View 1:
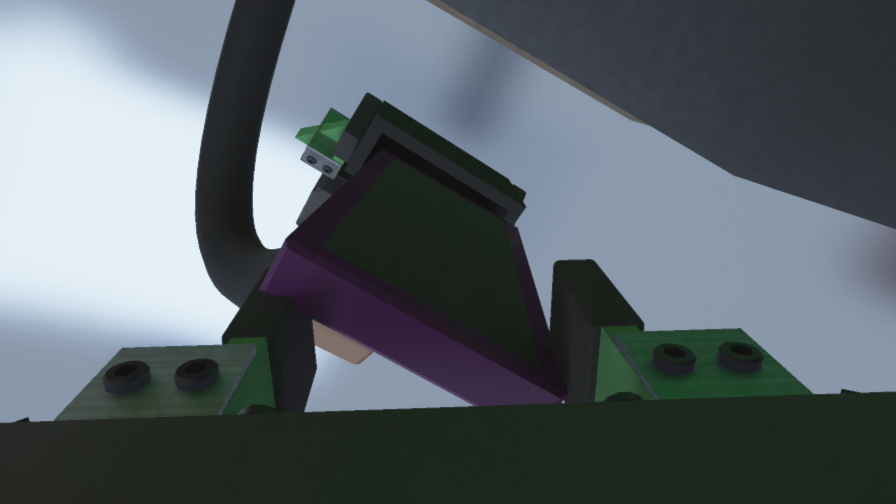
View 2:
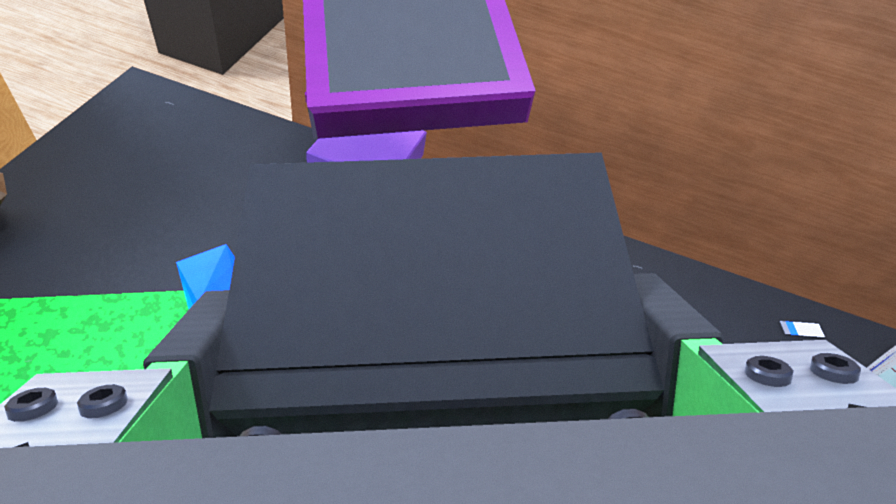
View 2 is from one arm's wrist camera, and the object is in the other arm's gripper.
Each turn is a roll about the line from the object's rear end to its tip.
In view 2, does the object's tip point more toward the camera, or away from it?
Toward

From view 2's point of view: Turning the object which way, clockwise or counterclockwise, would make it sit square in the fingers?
Clockwise

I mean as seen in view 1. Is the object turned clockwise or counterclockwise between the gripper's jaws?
Clockwise

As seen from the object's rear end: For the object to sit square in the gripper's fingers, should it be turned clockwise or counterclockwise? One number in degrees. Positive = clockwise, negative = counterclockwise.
-31

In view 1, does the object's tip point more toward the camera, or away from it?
Away
